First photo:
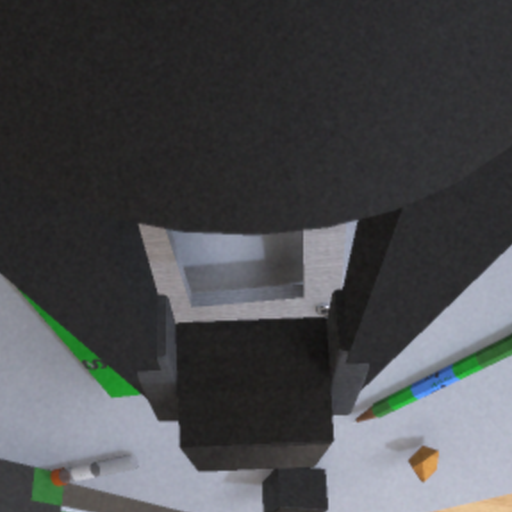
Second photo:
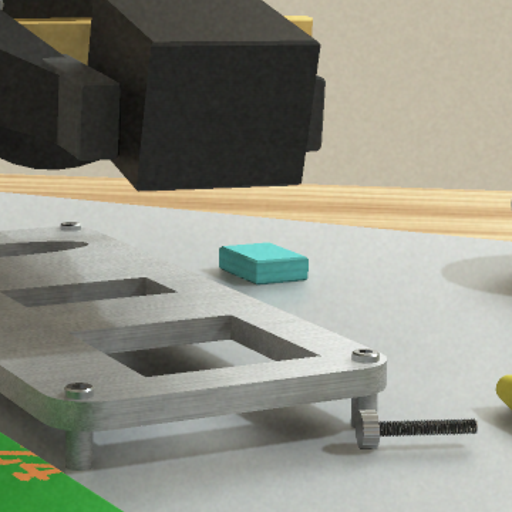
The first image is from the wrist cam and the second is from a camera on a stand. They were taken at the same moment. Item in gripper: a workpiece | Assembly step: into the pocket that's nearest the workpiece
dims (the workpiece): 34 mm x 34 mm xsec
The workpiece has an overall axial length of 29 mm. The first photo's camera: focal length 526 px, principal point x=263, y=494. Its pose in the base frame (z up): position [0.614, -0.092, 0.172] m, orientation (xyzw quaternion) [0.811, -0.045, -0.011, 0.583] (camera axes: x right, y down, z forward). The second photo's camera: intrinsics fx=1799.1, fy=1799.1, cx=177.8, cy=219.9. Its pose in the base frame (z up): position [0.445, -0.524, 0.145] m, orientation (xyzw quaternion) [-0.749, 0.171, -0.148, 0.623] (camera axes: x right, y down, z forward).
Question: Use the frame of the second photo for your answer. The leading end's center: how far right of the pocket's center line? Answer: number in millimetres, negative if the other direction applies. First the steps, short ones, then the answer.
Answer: Leading end at x=188, y=157, pocket at x=191, y=343
Gap along the axis ≈ 35.7 mm
Pushed straight in, it lands at x=187, y=332
Its miss has a component of 4.3 px left
Scale that way ≈ 5.01 px/mm
Offset = 4.3 / 5.01 = 0.9 mm
Answer: -0.9
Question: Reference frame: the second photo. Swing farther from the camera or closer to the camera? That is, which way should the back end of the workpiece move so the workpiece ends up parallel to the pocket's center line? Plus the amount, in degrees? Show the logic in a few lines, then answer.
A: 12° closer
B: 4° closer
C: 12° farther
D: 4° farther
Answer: If it were straight, the workpiece would be seen about 82° from end-on
It's seen about 70° from end-on
Its back end leans 82 - 70 = 12° closer to the camera, so its leading end points farther from the camera
Answer: C
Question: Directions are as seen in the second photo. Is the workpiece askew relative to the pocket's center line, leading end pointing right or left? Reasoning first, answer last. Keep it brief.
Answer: Leading end at x=188, y=157
20 mm back along its center line: x=199, y=61
If it were straight, that would be at x=189, y=57
The difference has a component of 9.8 px right
At about 5.12 px/mm, that's 9.8 / 5.12 = 1.9 mm
Its back end leans asin(1.9 / 20) = 5° that way, so its leading end points left
Answer: left
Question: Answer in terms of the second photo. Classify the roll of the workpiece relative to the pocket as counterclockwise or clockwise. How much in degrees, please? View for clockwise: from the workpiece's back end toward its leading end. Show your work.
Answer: Across its leading end, its midline runs from x=110, y=160 to x=264, y=155
Matched to the pocket, that would run from x=113, y=163 to x=261, y=152
So it's rolled about 5° clockwise
Answer: 5° clockwise
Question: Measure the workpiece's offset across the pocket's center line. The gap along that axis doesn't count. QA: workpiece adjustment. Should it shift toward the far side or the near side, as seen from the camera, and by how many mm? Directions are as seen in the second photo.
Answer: Near side, 9.3 mm
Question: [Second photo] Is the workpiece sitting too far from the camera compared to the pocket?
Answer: Yes
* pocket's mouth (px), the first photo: x=240, y=260
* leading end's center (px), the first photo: x=251, y=346
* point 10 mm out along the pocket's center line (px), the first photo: x=240, y=288
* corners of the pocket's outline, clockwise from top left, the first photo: x=160, y=215, x=302, y=201, x=304, y=297, x=191, y=307
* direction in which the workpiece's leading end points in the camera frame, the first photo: [-0.05, -0.99, 0.10]
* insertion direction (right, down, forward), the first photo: [-0.03, -0.95, 0.32]
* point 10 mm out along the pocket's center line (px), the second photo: x=191, y=294
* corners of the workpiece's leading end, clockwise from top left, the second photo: x=85, y=131, x=234, y=127, x=296, y=185, x=137, y=191
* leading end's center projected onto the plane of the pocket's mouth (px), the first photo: x=248, y=236
